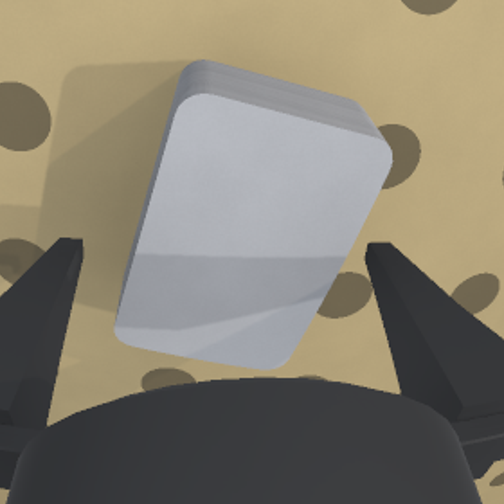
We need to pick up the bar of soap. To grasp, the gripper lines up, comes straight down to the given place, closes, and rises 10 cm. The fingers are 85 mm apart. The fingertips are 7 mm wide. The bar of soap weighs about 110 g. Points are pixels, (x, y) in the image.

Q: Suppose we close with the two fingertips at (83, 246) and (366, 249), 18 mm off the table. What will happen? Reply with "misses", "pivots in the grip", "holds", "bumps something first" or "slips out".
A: holds
